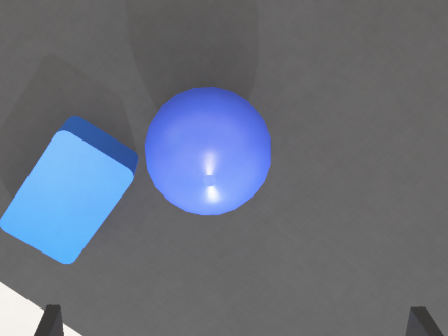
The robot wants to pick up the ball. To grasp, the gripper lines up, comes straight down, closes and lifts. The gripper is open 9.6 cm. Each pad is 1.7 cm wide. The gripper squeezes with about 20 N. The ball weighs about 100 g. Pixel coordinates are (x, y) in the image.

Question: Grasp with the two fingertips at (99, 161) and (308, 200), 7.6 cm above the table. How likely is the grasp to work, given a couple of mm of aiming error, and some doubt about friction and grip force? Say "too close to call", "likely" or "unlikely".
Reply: unlikely
